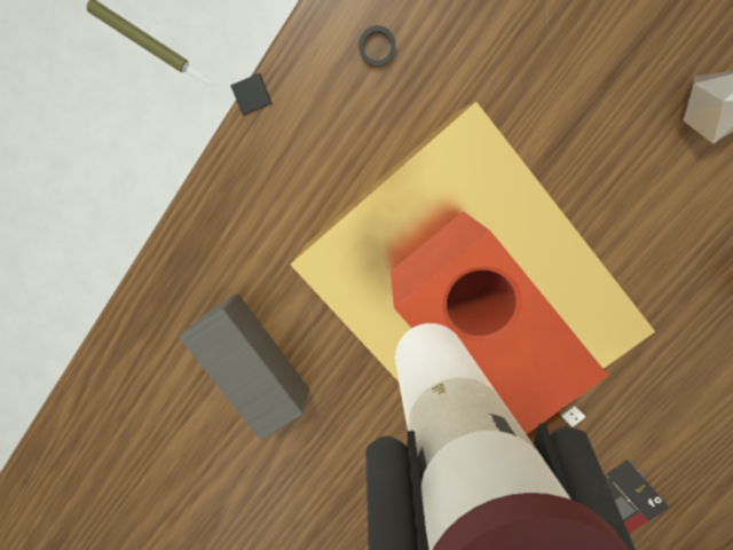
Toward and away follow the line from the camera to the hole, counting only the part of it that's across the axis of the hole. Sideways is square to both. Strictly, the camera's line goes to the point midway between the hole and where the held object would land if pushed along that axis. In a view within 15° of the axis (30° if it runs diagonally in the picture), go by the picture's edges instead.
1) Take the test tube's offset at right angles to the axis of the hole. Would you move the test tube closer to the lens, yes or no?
Yes
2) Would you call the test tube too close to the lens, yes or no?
No
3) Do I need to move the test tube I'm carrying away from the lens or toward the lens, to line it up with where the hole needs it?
I need to move it toward the lens.
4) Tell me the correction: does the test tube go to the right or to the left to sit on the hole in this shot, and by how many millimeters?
To the right, 27.8 millimeters
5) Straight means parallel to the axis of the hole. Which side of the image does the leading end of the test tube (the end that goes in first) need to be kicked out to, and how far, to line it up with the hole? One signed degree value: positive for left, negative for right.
-4°
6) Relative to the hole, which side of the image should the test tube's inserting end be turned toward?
Right
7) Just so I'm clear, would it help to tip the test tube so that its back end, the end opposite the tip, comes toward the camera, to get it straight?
No
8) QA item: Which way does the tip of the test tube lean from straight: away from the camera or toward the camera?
The tip leans 5° away from the camera.
